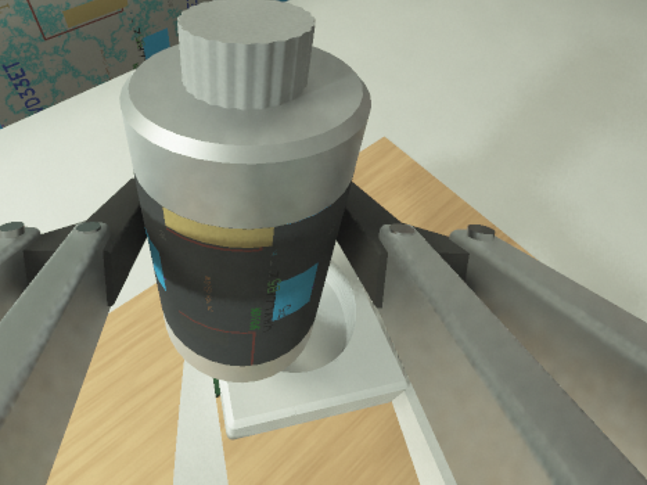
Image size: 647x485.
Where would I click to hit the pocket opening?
(286, 296)
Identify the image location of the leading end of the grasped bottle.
(238, 304)
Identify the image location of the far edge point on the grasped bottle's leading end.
(252, 251)
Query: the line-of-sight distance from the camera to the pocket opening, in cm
17.3 cm
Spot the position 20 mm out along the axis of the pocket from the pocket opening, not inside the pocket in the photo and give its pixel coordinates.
(292, 272)
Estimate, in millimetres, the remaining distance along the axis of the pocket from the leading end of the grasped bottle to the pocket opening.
27.8 mm
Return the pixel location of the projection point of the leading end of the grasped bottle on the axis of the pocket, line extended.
(295, 262)
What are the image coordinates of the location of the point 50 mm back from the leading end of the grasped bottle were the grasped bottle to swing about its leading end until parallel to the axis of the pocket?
(246, 217)
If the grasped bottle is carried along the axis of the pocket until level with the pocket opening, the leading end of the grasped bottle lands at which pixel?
(236, 335)
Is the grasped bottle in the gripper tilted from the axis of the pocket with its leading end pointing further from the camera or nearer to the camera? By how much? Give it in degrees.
Nearer, 6°
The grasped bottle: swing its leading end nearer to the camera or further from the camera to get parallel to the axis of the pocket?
Further
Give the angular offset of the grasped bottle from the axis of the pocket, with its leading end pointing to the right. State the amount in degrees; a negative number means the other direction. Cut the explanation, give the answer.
+3
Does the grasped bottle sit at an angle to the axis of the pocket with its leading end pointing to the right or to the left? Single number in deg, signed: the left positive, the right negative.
-3
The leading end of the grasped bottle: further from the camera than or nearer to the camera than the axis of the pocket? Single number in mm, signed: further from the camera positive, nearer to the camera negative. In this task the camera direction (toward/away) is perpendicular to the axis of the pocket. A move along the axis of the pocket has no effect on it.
-21.0
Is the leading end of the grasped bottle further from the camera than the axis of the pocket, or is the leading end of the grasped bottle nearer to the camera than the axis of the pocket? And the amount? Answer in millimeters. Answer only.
Nearer, 21.0 mm
